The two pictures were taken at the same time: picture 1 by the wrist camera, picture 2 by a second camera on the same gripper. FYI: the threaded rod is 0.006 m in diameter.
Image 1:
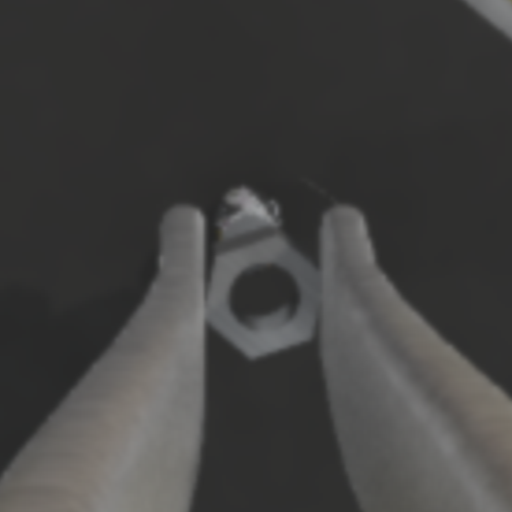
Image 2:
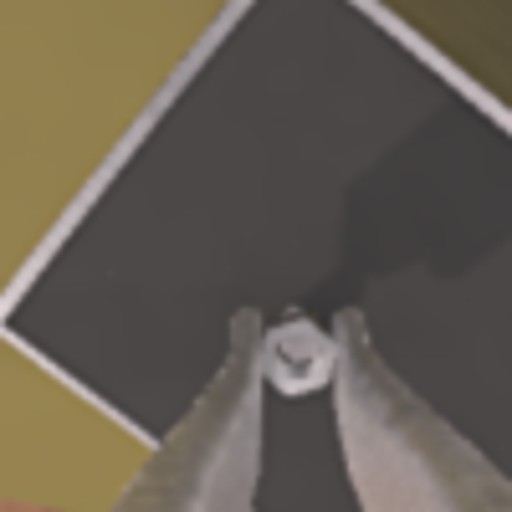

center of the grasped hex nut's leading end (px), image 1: (259, 282)
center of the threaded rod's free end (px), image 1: (250, 243)
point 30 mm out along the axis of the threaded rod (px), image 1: (259, 345)
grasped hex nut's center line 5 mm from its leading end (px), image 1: (264, 297)
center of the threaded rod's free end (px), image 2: (301, 342)
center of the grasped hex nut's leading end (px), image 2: (298, 345)
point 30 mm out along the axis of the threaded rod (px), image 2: (308, 409)
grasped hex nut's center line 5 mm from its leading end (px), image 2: (297, 357)
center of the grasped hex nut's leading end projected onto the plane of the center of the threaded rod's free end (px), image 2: (296, 331)
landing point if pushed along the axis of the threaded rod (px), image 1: (257, 260)

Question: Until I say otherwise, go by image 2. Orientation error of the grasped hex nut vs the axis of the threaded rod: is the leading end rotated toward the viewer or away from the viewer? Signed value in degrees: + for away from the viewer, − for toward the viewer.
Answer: -2

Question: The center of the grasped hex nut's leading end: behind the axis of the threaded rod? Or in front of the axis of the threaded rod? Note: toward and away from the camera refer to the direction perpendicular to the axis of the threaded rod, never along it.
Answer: in front

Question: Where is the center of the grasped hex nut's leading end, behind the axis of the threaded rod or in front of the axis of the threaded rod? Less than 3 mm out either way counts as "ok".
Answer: ok

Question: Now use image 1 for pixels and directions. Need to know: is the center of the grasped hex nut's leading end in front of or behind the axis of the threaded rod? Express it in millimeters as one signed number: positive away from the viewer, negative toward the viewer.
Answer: +1.7

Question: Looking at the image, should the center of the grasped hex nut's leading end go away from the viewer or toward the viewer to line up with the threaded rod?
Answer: toward
